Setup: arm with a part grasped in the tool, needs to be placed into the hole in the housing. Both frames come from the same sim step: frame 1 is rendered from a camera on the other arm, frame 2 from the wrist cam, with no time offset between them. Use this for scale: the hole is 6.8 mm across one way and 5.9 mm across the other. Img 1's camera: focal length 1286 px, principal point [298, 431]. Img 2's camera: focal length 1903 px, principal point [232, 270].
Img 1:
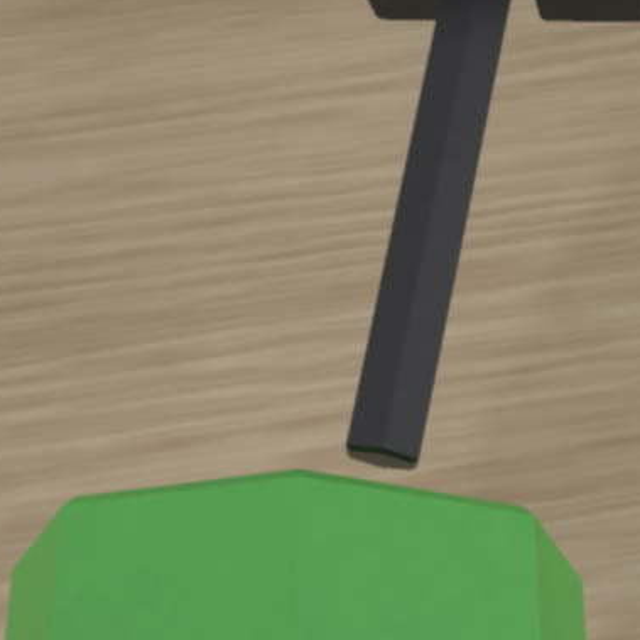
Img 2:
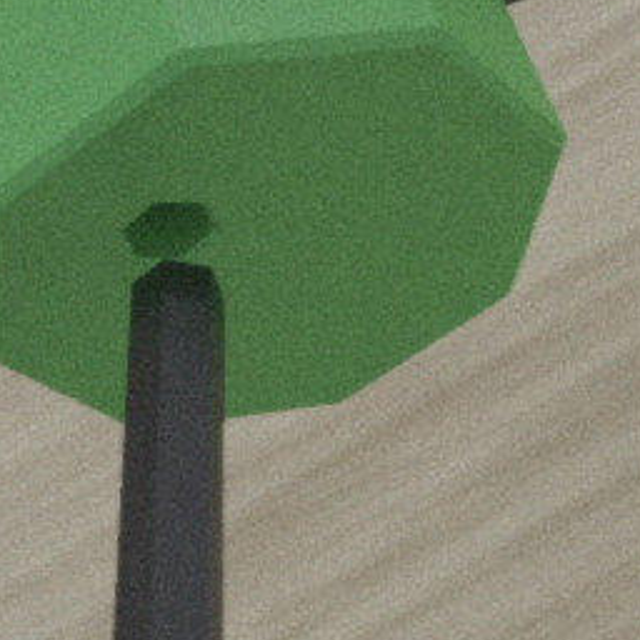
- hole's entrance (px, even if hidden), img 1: [377, 541]
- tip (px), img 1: [380, 460]
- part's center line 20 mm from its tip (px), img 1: [431, 214]
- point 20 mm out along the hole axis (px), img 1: [376, 304]
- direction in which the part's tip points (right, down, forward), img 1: [-0.21, 0.96, -0.20]
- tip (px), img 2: [178, 287]
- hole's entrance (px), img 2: [169, 235]
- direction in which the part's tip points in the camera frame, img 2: [0.00, -0.71, 0.71]
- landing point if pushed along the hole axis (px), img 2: [159, 222]
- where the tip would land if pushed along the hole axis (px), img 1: [381, 534]

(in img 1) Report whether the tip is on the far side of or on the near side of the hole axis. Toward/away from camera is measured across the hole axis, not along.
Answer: near side

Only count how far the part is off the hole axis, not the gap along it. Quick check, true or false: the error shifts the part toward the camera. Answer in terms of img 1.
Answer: True

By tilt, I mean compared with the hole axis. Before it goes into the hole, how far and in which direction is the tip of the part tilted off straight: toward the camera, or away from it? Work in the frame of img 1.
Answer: 9.9° away from the camera

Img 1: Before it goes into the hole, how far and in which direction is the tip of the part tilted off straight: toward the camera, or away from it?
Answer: 9.9° away from the camera

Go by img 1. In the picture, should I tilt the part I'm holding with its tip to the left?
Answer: No
